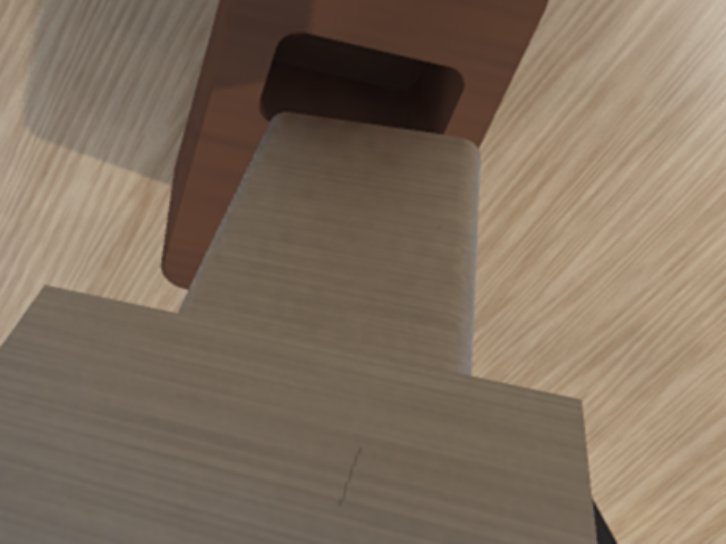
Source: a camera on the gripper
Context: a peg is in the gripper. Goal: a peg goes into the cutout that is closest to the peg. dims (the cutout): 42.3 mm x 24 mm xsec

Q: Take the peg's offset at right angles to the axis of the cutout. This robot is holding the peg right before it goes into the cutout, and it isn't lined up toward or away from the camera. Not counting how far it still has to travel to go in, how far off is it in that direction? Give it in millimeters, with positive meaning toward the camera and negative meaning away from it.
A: -2.0 mm
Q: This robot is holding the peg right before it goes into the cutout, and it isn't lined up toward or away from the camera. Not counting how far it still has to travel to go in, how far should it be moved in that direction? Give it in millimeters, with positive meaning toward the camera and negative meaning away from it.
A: +2.0 mm
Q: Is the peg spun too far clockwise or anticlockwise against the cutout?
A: anticlockwise
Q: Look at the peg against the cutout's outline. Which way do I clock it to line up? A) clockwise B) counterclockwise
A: A
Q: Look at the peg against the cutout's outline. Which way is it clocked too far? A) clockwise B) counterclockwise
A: B
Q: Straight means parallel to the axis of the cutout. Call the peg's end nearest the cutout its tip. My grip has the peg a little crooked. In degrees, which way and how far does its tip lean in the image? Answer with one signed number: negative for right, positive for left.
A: -13°
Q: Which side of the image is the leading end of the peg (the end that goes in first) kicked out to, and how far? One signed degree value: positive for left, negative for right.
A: -13°
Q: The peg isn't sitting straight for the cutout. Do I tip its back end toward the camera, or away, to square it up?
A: Away
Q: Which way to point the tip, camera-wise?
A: Toward the camera.
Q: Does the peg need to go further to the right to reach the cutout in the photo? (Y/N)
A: Y
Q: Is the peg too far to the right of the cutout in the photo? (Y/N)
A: N
